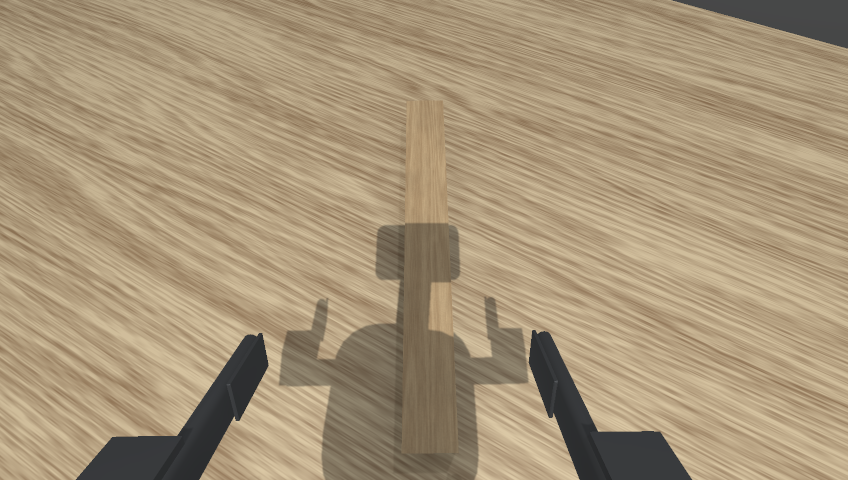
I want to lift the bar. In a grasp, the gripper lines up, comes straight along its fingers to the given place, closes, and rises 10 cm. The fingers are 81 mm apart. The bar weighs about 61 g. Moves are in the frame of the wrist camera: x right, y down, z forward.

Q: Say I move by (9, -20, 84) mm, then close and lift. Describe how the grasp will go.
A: The fingers miss it, and close on air.
